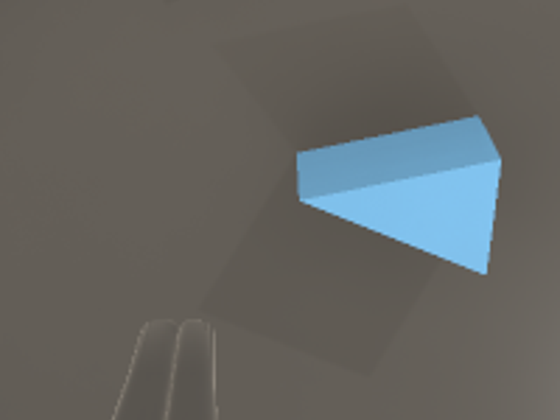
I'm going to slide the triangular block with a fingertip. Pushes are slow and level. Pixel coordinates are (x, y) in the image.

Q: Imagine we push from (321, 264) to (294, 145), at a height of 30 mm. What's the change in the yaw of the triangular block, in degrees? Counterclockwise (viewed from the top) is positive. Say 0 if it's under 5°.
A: -20
